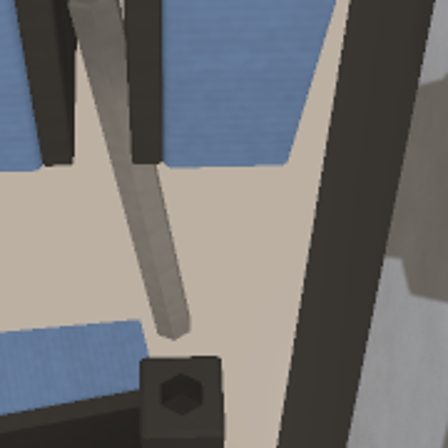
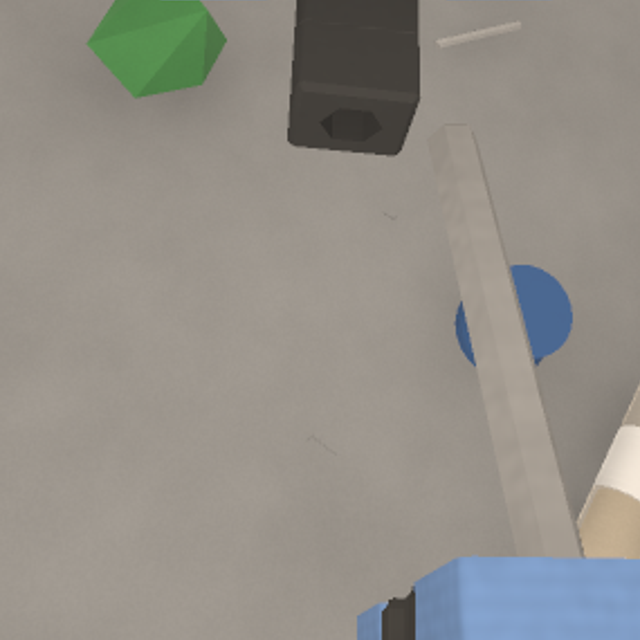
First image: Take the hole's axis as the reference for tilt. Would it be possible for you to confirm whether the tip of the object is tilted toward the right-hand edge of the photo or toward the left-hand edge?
It is tilted toward the right-hand edge.
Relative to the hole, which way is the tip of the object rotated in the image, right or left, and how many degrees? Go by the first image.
Right, 8 degrees
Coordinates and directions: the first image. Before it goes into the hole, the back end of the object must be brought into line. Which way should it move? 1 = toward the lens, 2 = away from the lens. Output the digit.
1
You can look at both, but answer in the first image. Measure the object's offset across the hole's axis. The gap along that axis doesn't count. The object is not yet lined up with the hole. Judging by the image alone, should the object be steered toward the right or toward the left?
Toward the right
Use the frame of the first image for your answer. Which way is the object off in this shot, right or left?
It's off to the left.
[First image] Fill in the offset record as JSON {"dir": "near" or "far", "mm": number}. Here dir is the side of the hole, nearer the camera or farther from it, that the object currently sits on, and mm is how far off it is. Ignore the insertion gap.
{"dir": "far", "mm": 5.9}
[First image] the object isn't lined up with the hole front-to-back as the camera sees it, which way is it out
back, away from the camera
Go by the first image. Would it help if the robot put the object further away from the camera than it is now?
No
